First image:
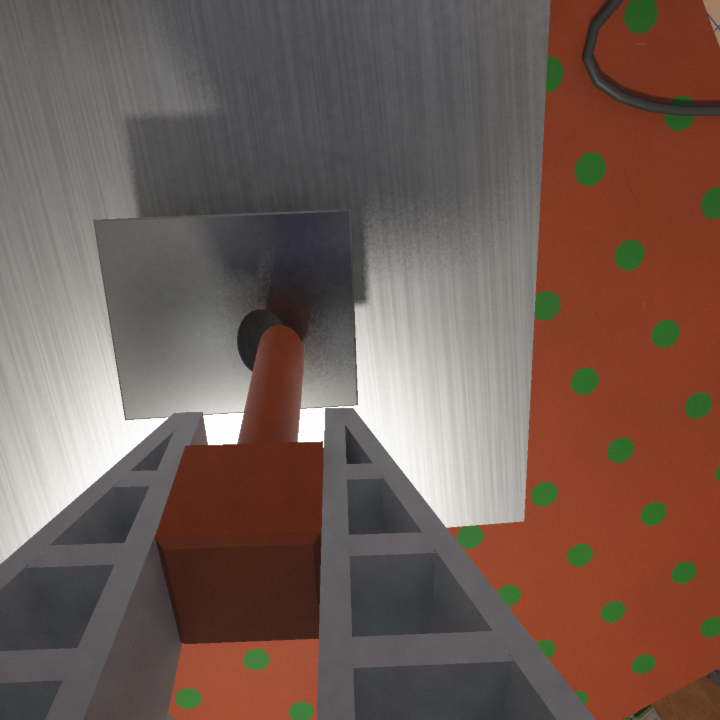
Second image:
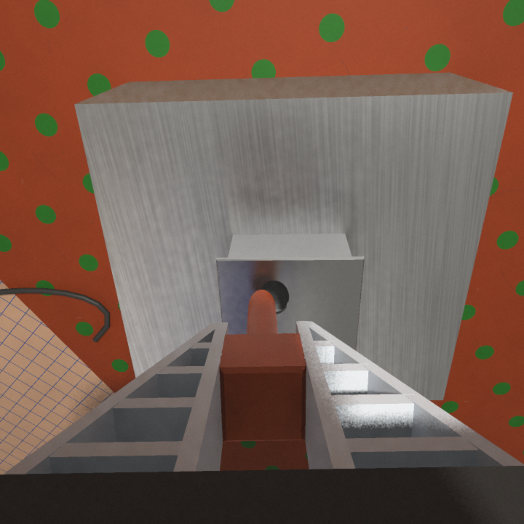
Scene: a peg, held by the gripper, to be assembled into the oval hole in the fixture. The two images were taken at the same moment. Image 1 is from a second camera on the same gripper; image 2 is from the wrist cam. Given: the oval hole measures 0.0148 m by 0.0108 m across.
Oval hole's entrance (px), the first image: [262, 342]
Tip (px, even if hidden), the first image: [281, 352]
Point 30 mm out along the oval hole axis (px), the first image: [250, 389]
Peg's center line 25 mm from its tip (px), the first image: [271, 425]
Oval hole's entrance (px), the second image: [274, 297]
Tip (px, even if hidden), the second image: [261, 307]
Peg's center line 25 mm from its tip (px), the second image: [262, 338]
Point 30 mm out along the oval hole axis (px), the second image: [272, 352]
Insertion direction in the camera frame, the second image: [0.04, -0.48, 0.88]
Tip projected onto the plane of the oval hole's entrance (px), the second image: [262, 296]
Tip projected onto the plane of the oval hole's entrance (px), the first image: [282, 344]

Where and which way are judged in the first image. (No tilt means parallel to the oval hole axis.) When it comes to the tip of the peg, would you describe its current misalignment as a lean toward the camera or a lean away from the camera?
Toward

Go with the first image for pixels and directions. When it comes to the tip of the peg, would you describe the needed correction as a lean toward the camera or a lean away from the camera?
Away

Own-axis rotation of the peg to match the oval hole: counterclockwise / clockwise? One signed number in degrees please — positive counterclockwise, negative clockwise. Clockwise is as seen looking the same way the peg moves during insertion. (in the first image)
1

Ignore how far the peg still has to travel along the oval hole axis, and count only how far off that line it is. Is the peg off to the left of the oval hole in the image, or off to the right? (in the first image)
It's off to the right.

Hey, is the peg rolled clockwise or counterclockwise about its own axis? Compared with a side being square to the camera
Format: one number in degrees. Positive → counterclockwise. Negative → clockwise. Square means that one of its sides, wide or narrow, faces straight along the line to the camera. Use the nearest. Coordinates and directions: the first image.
11
